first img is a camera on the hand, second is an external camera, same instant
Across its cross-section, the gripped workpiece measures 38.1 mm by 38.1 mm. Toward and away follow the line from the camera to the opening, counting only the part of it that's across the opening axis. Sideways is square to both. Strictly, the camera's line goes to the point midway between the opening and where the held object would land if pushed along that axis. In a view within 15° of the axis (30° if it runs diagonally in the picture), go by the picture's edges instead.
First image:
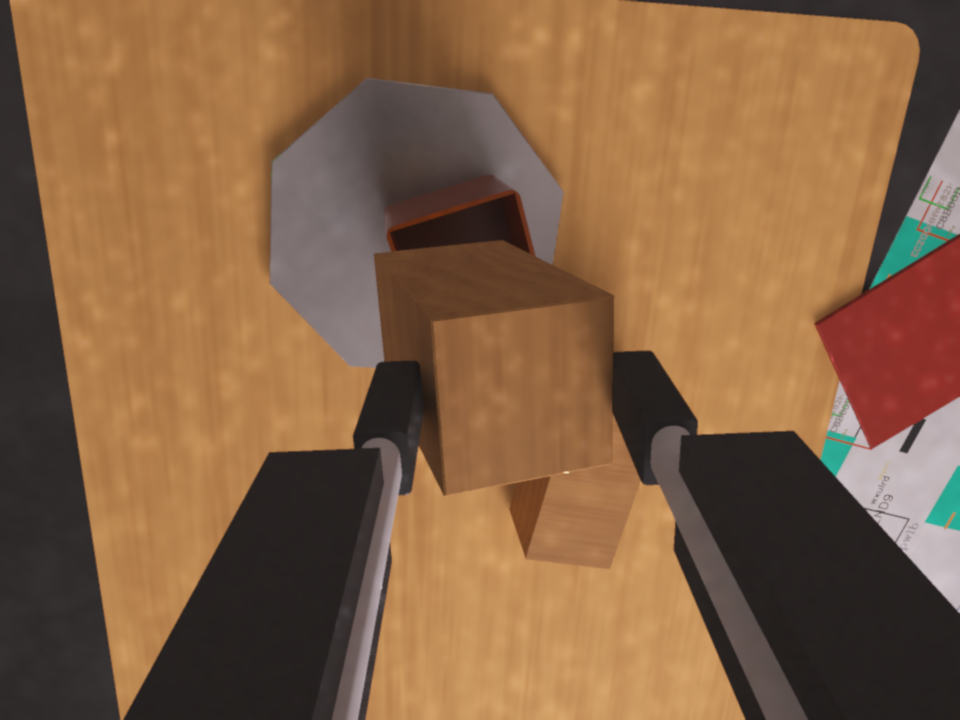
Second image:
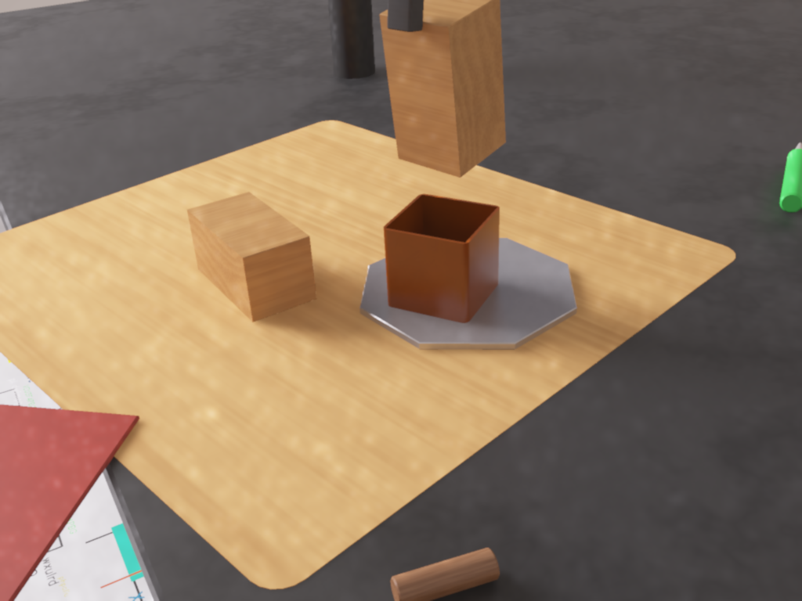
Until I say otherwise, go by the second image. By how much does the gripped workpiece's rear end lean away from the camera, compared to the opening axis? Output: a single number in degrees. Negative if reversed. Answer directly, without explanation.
-8

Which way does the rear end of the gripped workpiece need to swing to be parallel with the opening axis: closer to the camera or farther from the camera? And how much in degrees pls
Farther, 8 degrees

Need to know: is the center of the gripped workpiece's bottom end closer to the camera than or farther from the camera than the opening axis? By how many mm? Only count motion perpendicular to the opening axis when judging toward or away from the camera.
Farther, 11 mm

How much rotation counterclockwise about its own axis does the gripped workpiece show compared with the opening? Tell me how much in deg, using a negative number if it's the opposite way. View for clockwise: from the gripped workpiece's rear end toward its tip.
-13

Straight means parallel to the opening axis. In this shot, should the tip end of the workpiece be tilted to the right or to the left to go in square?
It should be tilted to the left.
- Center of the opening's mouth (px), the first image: (470, 273)
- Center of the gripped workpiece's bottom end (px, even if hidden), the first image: (443, 310)
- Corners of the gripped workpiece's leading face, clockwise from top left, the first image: (374, 254), (500, 241), (505, 360), (387, 377)
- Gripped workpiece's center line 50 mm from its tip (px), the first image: (494, 362)
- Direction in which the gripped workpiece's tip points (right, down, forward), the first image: [-0.28, -0.30, 0.91]
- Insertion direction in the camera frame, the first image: [-0.14, -0.35, 0.93]
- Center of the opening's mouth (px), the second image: (442, 217)
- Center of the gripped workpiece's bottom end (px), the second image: (452, 151)
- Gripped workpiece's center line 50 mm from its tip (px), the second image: (443, 54)
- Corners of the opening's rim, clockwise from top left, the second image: (385, 227), (422, 194), (497, 206), (465, 242)
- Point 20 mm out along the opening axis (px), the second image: (441, 180)
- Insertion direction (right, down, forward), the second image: [0.04, 0.85, 0.52]
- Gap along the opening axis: 31 mm
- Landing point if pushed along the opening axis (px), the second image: (452, 207)
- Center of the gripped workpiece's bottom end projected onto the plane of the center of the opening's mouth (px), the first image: (434, 283)
